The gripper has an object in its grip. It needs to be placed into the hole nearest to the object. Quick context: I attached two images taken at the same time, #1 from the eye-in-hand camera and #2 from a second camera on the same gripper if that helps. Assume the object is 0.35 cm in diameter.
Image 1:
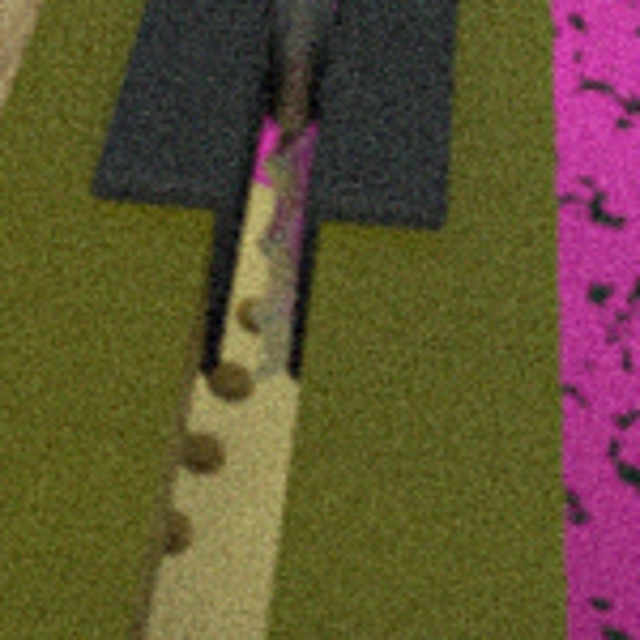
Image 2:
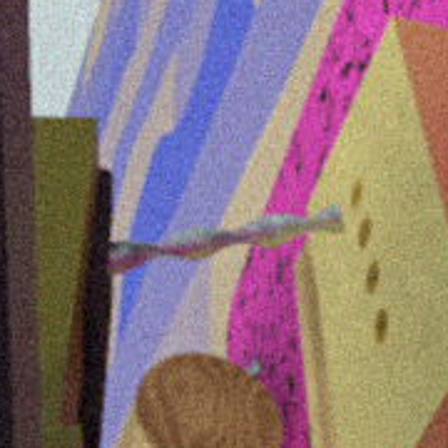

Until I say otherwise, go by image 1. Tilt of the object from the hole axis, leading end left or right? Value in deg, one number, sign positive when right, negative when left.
10
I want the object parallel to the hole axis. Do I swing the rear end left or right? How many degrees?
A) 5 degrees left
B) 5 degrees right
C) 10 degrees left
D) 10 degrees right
D
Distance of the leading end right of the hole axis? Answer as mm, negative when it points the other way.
2.2
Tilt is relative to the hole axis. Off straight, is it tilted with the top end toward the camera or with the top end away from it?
Top toward
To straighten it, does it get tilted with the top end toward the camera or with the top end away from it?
Top away
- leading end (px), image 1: (271, 366)
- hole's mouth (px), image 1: (230, 381)
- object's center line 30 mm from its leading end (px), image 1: (293, 110)
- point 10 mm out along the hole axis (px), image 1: (275, 282)
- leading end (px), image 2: (340, 219)
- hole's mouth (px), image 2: (364, 233)
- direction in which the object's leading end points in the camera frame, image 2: [0.94, -0.09, 0.32]
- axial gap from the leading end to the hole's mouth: 3.8 mm
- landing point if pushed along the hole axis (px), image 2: (372, 225)
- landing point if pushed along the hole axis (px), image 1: (254, 403)
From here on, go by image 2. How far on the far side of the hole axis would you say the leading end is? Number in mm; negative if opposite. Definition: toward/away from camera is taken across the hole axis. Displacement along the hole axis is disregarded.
-2.2
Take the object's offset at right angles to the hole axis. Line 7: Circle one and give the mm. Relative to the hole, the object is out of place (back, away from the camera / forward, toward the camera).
Forward, toward the camera, 2.2 mm
